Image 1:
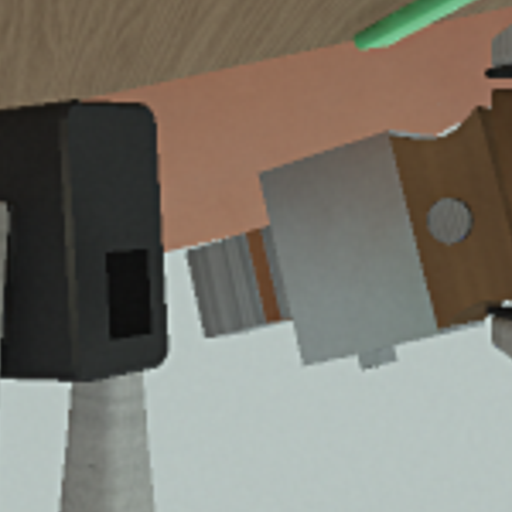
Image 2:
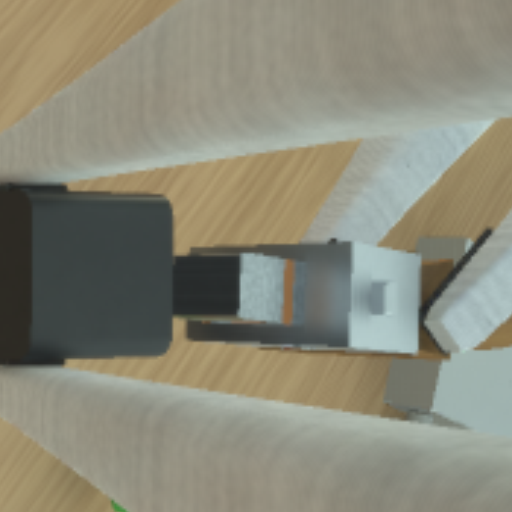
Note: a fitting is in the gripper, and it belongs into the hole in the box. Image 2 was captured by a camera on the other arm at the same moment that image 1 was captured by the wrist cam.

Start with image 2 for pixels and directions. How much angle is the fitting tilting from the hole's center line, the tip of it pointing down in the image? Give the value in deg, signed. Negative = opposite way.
-5
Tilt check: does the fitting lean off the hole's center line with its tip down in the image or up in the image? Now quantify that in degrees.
5° up
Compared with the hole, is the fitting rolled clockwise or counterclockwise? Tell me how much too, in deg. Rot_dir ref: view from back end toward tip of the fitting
1° clockwise
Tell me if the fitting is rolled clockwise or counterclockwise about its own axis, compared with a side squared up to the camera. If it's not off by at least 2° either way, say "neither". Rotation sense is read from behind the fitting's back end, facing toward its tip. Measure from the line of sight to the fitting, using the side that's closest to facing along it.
clockwise
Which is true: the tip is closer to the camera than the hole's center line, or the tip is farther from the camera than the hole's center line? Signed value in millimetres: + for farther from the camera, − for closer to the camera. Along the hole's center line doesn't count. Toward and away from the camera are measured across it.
-0.1
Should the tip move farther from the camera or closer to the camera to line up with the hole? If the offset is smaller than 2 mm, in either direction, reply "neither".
neither
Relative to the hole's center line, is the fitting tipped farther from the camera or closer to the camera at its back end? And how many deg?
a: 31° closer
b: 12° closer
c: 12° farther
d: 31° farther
c
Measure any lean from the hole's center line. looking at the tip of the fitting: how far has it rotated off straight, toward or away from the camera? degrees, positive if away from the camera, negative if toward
-12°
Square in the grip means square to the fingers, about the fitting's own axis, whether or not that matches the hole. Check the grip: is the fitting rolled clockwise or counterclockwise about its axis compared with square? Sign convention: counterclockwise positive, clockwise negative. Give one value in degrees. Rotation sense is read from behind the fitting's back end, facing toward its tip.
-1
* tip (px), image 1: (212, 293)
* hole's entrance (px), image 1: (129, 293)
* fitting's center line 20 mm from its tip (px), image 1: (372, 248)
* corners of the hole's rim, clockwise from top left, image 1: (105, 252), (147, 248), (152, 333), (110, 340)
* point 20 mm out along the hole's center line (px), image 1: (273, 291)
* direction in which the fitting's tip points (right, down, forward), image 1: [-0.83, 0.28, 0.49]
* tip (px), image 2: (201, 285)
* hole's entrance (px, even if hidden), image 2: (115, 285)
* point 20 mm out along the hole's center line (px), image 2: (256, 285)
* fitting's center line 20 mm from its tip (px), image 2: (300, 299)
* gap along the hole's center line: 11.9 mm
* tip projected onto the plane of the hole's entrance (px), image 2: (115, 285)
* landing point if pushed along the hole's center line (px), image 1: (129, 294)
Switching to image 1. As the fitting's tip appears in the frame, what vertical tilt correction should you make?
Tip tilted up
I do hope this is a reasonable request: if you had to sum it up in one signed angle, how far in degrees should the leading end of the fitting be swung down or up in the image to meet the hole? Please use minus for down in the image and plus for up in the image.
+13°
